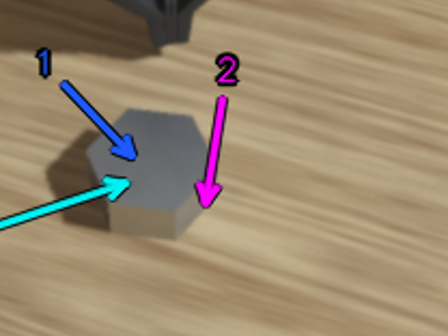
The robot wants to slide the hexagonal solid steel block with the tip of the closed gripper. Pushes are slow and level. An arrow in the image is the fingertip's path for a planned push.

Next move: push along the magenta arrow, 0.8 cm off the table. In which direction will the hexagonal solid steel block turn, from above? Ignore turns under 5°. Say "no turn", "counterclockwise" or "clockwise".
clockwise
